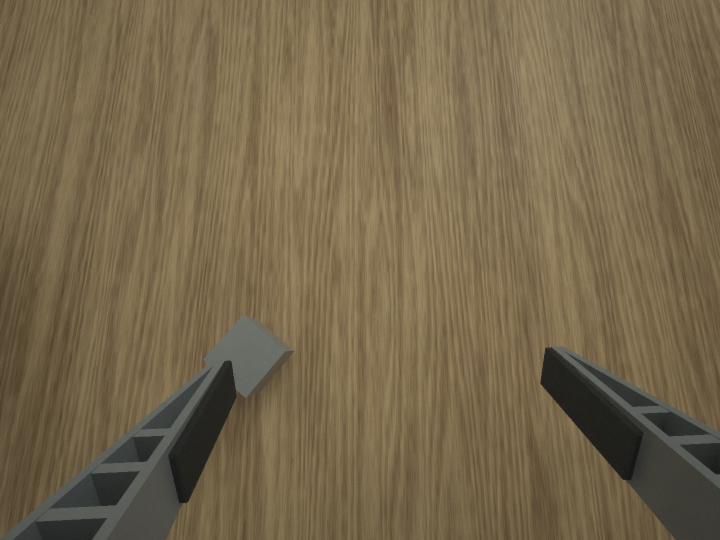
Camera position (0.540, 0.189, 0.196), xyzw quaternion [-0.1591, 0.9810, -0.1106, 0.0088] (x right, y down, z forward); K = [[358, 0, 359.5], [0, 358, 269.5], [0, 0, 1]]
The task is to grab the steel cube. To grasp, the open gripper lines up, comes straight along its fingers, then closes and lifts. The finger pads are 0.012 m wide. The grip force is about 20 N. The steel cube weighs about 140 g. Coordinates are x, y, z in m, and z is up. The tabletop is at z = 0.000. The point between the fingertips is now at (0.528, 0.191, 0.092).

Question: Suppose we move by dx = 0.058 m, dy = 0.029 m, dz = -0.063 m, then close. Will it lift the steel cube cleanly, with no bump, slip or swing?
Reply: No

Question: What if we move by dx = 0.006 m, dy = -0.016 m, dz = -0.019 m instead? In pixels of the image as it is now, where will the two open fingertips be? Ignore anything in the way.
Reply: (254, 322) and (506, 313)

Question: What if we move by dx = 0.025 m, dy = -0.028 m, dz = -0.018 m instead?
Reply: (214, 271) and (461, 262)

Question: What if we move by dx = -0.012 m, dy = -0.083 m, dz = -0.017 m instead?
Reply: (366, 163) and (594, 157)

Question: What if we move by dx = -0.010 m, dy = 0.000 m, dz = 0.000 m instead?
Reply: (268, 390) and (576, 376)

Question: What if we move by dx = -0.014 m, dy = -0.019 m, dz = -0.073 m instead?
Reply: (324, 336) and (500, 329)
